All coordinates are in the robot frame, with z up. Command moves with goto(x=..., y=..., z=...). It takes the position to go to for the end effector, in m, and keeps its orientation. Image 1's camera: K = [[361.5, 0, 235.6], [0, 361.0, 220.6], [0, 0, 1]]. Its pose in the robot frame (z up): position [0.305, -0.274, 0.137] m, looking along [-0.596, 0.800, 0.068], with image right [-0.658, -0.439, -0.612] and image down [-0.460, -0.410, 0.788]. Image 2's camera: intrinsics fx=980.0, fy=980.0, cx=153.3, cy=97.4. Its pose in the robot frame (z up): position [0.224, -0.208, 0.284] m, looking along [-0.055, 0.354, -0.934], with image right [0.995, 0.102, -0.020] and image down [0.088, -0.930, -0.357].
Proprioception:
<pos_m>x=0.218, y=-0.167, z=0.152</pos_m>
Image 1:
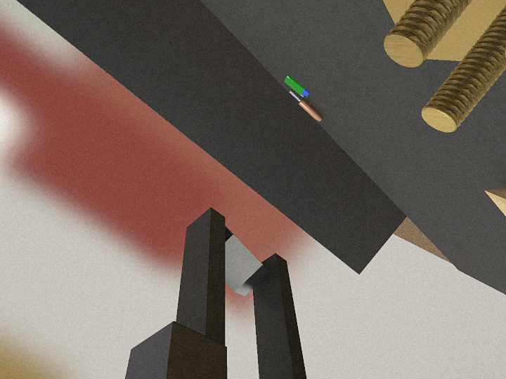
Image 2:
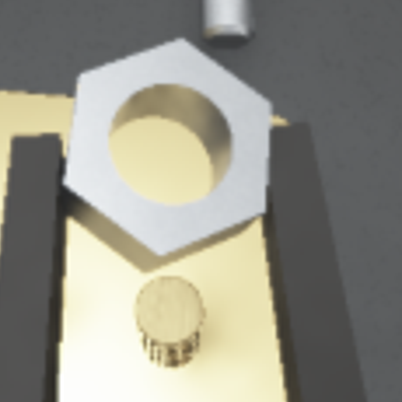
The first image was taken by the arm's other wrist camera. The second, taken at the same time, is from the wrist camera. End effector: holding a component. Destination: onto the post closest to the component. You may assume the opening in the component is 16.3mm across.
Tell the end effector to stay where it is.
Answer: goto(x=0.218, y=-0.167, z=0.152)
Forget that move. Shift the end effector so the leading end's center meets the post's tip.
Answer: goto(x=0.220, y=-0.173, z=0.065)
